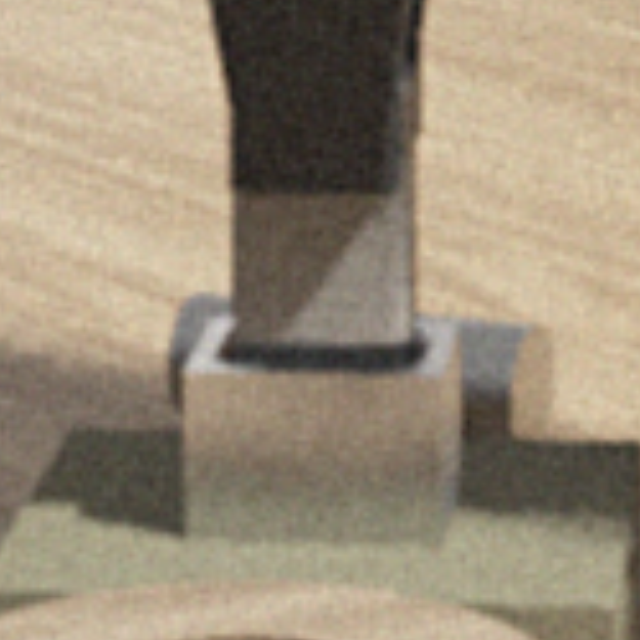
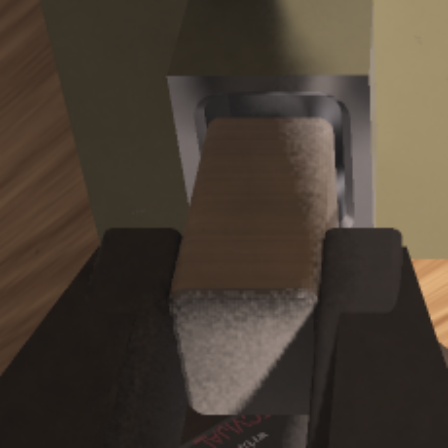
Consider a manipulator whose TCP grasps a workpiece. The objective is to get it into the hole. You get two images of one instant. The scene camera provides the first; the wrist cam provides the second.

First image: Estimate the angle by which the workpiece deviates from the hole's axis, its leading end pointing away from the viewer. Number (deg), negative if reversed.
0
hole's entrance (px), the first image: [324, 346]
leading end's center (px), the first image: [325, 329]
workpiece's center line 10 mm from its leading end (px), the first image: [325, 233]
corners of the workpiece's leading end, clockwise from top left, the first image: [251, 312], [413, 316], [402, 347], [236, 343]
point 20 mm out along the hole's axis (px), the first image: [323, 152]
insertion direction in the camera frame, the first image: [0.01, 0.97, 0.23]
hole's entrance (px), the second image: [277, 169]
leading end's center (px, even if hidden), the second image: [275, 178]
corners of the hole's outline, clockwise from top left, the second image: [200, 100], [340, 99], [346, 231], [220, 231]
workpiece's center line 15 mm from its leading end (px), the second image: [262, 272]
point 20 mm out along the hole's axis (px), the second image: [259, 296]
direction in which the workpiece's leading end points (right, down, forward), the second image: [0.00, -0.65, 0.76]
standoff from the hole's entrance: 1.7 mm
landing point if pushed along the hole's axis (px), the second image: [277, 168]
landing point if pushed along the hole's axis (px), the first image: [326, 346]
